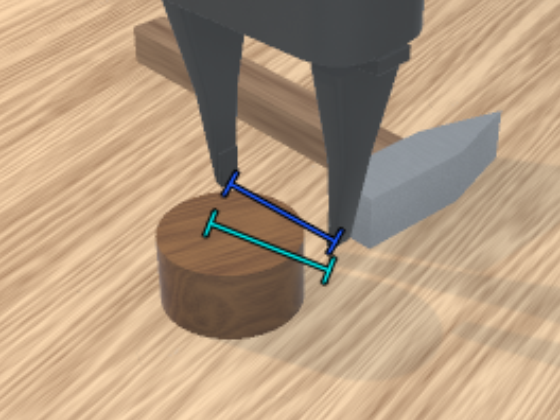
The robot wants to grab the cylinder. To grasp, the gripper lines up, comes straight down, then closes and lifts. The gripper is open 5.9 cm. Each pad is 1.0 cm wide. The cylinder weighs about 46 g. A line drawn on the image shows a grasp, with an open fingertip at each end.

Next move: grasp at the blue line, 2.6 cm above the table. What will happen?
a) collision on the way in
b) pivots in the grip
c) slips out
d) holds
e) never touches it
c
